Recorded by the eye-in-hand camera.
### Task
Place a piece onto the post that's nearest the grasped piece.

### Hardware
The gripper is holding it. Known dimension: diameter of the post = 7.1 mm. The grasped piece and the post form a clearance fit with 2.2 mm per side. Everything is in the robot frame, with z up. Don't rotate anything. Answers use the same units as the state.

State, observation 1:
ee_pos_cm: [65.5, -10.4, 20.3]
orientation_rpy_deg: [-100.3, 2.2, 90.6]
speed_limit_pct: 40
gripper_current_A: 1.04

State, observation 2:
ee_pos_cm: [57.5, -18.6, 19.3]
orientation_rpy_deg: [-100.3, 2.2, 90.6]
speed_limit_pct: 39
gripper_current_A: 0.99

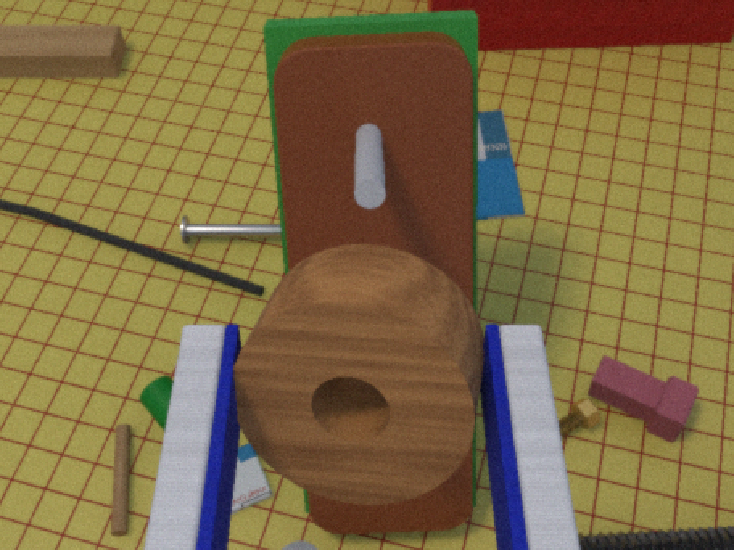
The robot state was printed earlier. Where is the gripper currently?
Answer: [57.5, -18.6, 19.3]

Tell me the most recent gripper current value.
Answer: 0.99 A
